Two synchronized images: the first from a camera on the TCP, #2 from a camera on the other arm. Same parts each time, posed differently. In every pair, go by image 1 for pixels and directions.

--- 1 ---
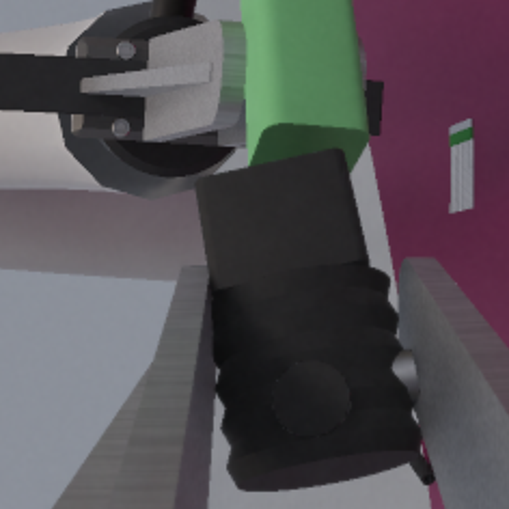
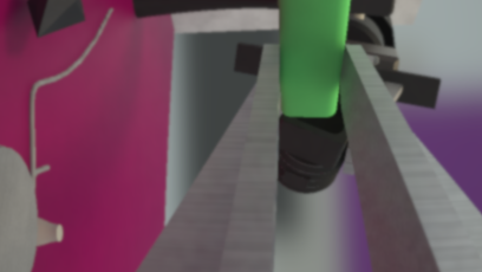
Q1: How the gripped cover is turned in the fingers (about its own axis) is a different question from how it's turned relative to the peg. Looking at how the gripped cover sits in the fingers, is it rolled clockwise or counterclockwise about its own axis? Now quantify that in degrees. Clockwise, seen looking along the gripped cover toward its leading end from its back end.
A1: counterclockwise, 7.8 degrees
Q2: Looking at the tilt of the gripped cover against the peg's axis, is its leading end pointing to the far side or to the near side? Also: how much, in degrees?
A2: near side, 2.2 degrees
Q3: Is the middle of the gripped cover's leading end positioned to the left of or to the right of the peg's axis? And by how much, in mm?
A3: left, 4.3 mm
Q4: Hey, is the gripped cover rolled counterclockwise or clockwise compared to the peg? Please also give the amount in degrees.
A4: counterclockwise, 20.0 degrees
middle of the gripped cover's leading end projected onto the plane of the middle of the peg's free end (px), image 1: (274, 150)
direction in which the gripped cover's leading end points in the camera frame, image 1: [-0.12, -0.91, 0.39]

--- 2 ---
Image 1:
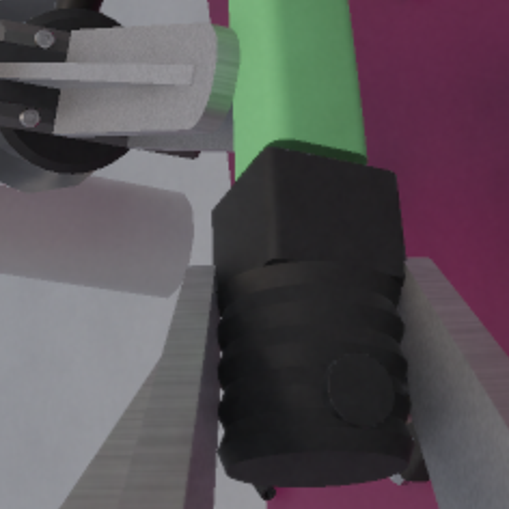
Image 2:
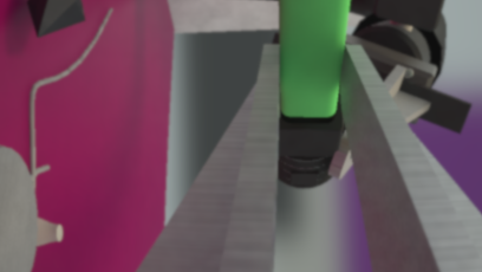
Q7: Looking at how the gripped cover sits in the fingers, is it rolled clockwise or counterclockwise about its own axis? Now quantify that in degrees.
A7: clockwise, 24.8 degrees
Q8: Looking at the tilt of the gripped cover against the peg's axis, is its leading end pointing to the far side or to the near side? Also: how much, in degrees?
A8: far side, 0.6 degrees
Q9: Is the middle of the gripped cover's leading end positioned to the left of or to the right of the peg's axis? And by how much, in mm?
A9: left, 0.1 mm
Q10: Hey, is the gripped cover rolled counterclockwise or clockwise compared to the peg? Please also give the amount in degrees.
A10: 0.0 degrees
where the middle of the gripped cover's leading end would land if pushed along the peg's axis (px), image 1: (300, 172)
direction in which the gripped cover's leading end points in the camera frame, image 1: [0.01, -0.91, 0.42]

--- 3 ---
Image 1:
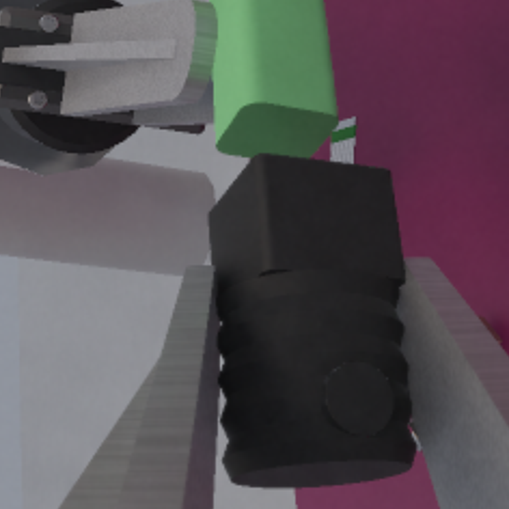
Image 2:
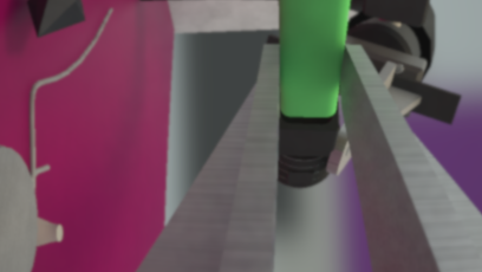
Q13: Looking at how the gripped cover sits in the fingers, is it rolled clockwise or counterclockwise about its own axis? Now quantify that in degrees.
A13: clockwise, 22.2 degrees
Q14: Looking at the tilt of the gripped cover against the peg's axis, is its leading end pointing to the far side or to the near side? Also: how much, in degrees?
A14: near side, 1.8 degrees
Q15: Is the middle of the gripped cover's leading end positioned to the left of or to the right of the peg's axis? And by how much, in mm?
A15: right, 2.1 mm
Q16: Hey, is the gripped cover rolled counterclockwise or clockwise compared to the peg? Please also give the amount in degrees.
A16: 0.0 degrees
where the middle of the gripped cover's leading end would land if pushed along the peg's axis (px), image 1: (290, 117)
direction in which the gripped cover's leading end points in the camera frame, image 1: [-0.03, -0.93, 0.37]

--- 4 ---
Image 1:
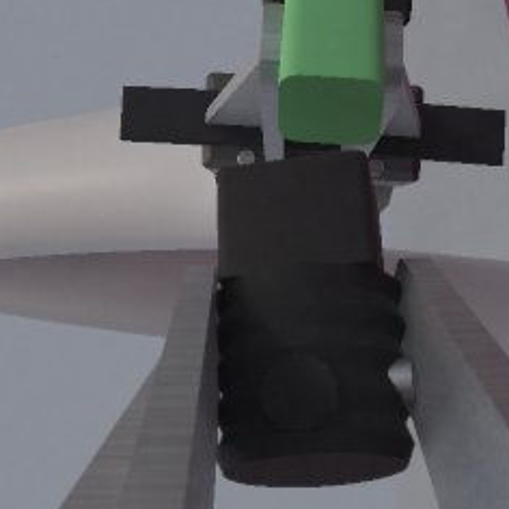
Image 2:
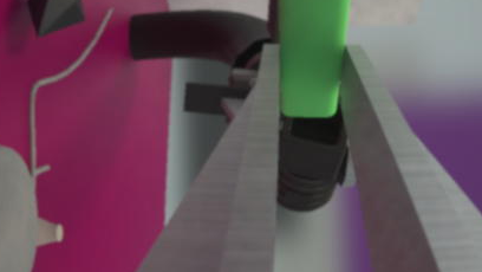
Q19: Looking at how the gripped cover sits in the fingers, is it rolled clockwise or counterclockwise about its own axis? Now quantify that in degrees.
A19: counterclockwise, 11.2 degrees
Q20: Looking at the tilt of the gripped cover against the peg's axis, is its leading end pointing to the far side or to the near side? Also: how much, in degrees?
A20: near side, 6.4 degrees
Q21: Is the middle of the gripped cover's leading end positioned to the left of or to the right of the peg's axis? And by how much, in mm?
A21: left, 3.2 mm
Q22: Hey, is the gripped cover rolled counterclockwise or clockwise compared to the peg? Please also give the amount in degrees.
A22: counterclockwise, 11.2 degrees
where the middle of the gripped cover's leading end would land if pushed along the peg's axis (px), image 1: (306, 110)
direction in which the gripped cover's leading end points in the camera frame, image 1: [0.01, -0.91, 0.41]

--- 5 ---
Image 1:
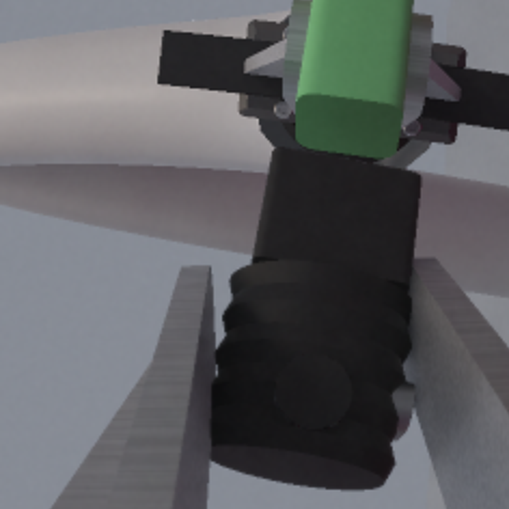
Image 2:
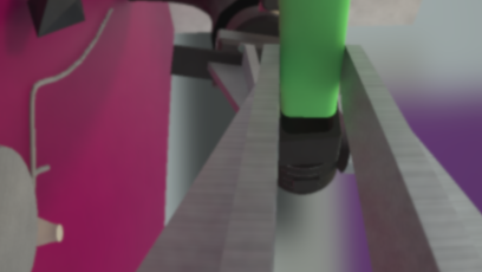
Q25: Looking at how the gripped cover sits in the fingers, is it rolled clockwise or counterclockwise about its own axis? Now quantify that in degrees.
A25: clockwise, 4.2 degrees
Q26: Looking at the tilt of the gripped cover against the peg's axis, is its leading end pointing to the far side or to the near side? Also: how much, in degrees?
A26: 0.0 degrees
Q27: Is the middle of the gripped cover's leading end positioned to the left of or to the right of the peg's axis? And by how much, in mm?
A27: right, 0.1 mm
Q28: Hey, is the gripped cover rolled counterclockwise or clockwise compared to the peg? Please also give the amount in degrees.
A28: clockwise, 5.1 degrees
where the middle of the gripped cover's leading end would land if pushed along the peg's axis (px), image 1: (349, 120)
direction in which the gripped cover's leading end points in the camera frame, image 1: [0.21, -0.90, 0.37]
